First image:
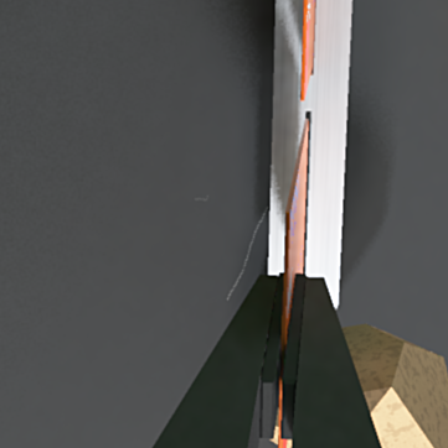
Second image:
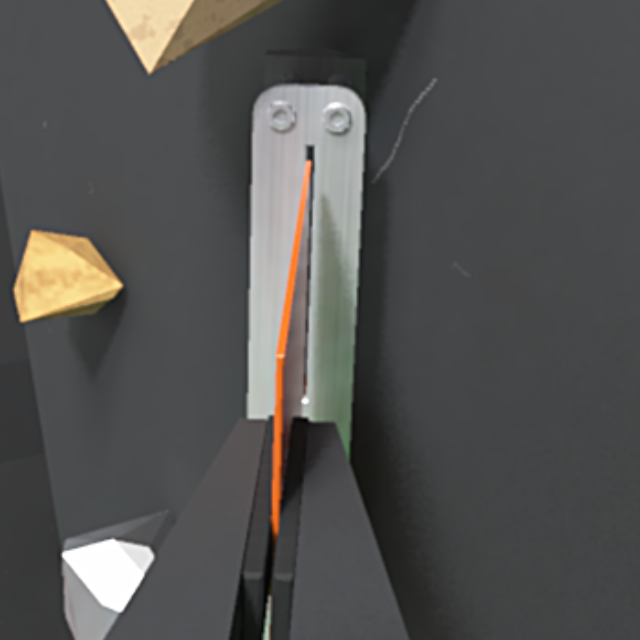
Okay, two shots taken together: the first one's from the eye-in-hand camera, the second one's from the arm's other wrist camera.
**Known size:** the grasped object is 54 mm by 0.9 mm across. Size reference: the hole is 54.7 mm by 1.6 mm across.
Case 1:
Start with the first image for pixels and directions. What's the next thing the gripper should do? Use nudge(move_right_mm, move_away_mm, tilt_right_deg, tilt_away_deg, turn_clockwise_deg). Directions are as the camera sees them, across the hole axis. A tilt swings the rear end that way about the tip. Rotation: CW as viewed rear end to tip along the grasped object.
nudge(0.0, 0.0, 0, 0, 0)
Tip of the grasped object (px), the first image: x=303, y=210
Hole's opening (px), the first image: x=304, y=200
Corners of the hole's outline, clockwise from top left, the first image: x=305, y=113, x=310, y=113, x=304, y=283, x=299, y=283
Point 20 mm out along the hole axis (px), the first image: x=302, y=221
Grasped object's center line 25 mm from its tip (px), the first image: x=299, y=240
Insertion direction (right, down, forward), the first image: [0.00, -0.19, 0.98]
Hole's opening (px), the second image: x=306, y=278
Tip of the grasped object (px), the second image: x=304, y=296
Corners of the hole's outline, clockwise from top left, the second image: x=306, y=150, x=314, y=150, x=306, y=397, x=298, y=397
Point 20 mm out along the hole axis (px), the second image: x=301, y=316
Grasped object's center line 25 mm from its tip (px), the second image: x=298, y=349
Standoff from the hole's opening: 10.0 mm
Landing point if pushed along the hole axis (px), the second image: x=306, y=277
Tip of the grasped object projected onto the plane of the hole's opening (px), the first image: x=304, y=200
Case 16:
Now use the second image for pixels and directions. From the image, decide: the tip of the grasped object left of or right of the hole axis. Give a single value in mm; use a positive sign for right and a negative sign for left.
0.0
